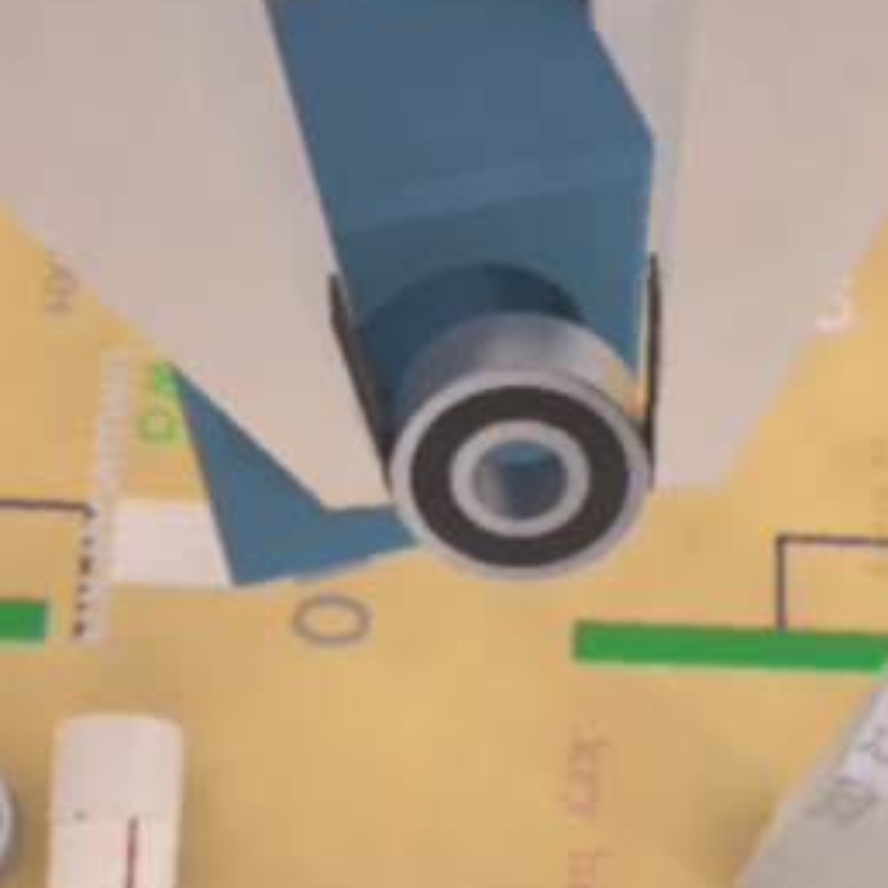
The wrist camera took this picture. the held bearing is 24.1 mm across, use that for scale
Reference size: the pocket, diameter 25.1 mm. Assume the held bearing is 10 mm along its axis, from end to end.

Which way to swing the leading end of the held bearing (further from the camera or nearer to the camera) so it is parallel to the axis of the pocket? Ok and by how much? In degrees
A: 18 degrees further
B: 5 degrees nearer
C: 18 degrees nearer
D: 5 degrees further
C

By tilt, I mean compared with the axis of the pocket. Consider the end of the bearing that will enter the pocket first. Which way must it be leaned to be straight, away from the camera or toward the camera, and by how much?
Toward the camera, 18°

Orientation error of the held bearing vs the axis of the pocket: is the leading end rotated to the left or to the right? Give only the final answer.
Right

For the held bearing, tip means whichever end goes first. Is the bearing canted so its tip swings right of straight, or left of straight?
Right

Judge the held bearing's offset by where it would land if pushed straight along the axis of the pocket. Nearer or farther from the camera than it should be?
nearer

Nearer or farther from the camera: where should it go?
farther

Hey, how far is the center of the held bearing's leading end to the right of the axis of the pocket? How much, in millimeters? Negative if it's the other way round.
+2.7

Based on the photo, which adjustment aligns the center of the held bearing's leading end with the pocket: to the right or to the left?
Left

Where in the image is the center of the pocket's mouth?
[465, 366]

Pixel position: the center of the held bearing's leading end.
[518, 423]

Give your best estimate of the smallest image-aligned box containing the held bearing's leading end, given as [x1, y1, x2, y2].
[393, 313, 641, 524]

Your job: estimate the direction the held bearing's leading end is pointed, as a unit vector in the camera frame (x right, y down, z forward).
[-0.07, -0.68, 0.73]

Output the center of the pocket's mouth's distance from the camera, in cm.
18.5 cm

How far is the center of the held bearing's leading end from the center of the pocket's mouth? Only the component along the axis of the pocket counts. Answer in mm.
11.6 mm

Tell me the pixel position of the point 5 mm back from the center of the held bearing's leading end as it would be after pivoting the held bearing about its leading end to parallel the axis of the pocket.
[534, 460]

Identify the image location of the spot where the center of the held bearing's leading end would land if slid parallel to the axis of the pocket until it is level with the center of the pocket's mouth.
[483, 342]
